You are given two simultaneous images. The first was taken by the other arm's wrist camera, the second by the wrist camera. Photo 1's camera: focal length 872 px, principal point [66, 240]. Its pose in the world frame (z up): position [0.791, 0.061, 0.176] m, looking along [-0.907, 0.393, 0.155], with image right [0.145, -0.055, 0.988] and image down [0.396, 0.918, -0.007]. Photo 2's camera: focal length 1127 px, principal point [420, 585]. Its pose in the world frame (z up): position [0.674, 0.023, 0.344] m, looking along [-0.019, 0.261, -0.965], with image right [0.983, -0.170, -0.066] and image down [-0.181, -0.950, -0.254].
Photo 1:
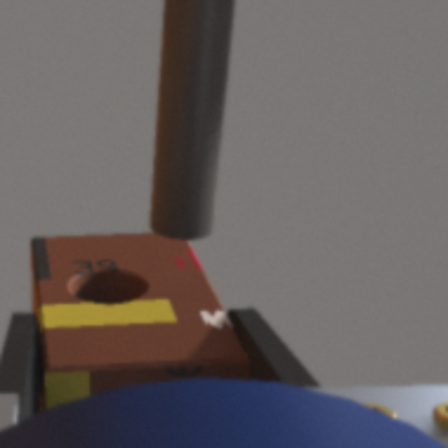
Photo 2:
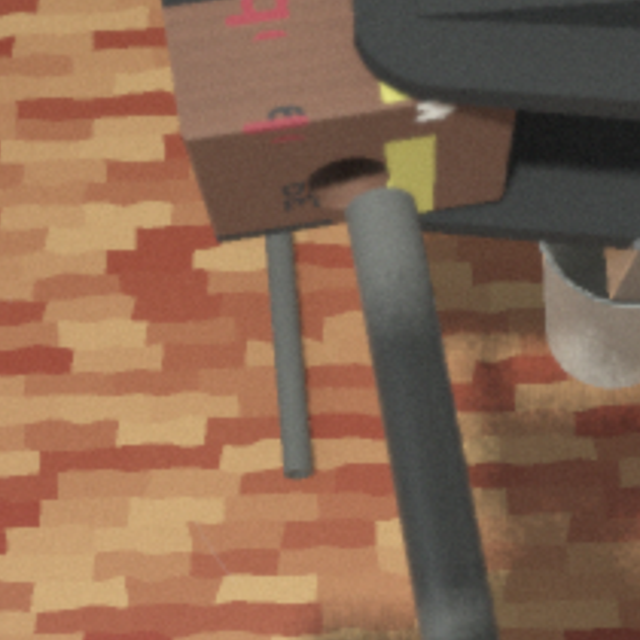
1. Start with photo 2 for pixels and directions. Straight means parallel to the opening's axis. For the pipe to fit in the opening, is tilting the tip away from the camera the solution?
No
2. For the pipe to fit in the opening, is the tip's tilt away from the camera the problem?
Yes
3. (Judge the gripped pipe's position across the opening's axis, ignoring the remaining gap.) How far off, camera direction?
10.3 mm too close to the camera.
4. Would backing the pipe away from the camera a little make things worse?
No
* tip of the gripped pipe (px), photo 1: [181, 227]
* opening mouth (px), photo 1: [108, 285]
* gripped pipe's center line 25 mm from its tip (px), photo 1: [194, 59]
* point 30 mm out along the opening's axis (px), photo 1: [110, 97]
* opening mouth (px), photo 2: [349, 183]
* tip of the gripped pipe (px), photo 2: [380, 209]
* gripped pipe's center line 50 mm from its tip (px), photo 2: [448, 571]
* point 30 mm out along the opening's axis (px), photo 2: [384, 379]
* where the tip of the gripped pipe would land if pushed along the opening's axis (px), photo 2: [367, 137]
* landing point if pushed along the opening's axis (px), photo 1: [178, 291]
